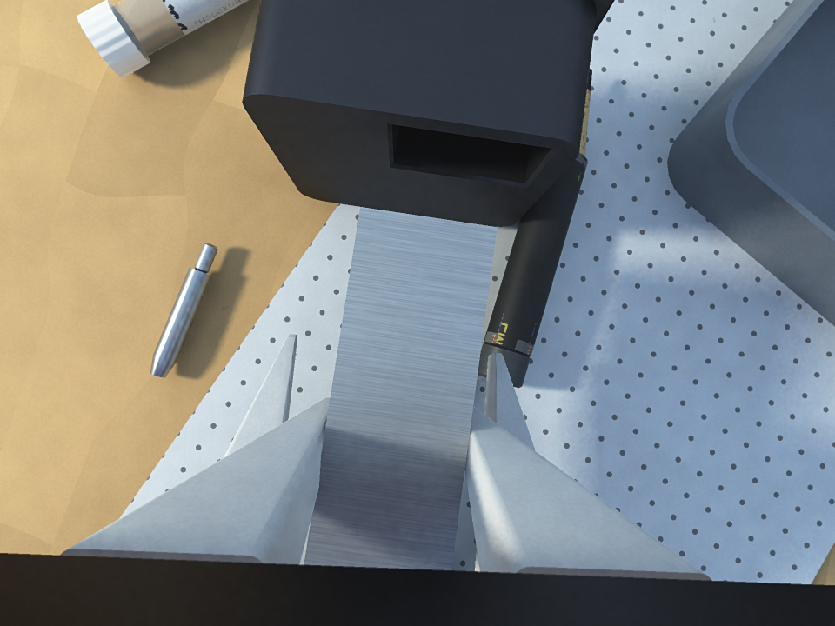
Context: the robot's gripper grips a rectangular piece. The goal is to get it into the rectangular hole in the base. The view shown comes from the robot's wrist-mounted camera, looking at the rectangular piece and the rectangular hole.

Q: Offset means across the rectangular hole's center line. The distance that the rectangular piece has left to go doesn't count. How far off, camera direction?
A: 4.6 mm too far from the camera.
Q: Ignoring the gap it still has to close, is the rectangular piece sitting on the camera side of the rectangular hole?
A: No
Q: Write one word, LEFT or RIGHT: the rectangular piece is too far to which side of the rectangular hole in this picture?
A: LEFT
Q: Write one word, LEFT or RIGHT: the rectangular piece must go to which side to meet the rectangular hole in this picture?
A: RIGHT
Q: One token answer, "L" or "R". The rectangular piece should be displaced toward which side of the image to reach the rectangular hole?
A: R
